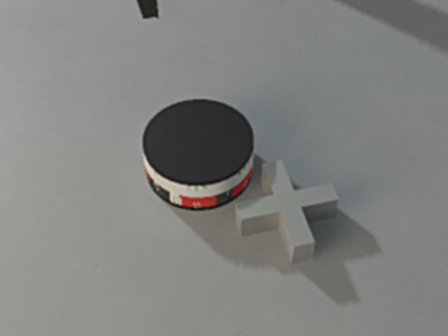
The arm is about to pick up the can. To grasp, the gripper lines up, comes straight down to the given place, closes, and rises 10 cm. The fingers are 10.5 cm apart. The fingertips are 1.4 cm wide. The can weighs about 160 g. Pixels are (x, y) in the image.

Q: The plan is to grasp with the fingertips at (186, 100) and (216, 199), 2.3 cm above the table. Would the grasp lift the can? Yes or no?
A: Yes
